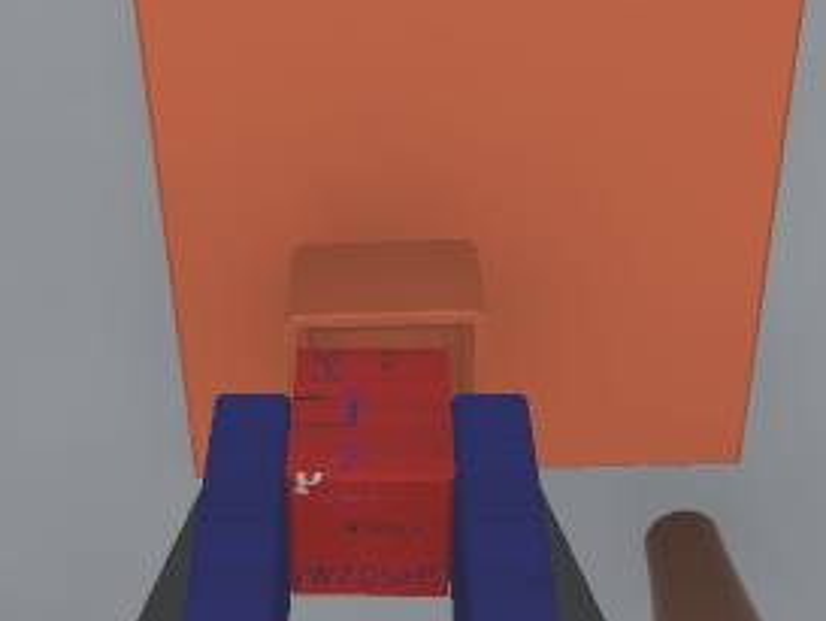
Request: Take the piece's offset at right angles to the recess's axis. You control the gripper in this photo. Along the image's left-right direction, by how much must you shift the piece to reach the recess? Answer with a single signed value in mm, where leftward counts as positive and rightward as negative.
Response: -1.8 mm
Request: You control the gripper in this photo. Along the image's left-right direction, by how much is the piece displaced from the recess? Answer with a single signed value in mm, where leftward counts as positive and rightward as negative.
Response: +1.8 mm
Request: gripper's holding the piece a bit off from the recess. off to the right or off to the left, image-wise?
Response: to the left
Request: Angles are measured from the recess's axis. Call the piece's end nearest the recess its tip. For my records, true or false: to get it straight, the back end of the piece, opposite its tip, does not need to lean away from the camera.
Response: True
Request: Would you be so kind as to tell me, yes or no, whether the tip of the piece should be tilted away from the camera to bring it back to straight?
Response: Yes
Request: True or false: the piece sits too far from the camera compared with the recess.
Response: False
